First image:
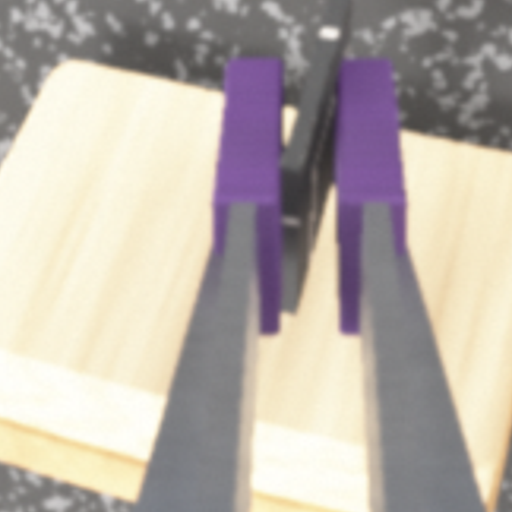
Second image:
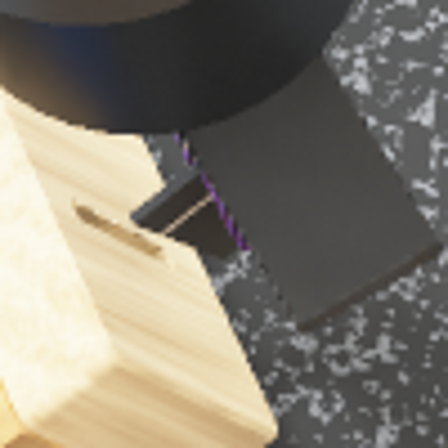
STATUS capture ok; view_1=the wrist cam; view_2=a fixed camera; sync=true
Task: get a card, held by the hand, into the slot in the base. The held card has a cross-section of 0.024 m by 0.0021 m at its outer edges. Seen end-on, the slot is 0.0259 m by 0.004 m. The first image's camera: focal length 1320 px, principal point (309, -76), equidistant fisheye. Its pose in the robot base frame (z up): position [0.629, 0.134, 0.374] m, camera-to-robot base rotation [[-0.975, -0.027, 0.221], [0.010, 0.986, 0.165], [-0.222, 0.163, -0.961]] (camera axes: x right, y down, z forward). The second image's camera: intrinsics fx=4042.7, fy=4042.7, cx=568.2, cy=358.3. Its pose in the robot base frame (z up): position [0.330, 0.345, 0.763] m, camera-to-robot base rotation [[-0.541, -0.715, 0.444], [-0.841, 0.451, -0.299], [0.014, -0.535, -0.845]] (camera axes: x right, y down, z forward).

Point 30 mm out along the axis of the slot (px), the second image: (265, 124)
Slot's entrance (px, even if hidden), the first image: (263, 262)
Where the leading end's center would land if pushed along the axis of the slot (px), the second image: (141, 264)
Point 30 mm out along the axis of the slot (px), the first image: (256, 113)
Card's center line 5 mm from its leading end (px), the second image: (199, 220)
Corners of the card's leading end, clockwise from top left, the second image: (128, 214), (218, 250), (222, 261), (132, 225)
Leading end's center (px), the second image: (176, 238)
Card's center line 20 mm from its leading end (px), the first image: (315, 137)
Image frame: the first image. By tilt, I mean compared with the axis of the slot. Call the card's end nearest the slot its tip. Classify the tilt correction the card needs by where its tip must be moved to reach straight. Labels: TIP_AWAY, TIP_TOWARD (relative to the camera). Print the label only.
TIP_TOWARD
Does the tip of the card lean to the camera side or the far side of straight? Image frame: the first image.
It leans to the far side, by 4°.
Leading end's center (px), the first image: (312, 228)
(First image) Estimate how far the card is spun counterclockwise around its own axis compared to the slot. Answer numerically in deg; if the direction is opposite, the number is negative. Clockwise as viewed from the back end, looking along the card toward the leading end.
2
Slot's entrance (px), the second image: (122, 234)
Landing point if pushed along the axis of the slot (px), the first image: (311, 261)
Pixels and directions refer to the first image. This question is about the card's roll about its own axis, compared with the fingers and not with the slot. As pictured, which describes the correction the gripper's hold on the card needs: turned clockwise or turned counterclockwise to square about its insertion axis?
It needs to be turned counterclockwise.
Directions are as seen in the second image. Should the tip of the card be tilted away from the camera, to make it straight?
No
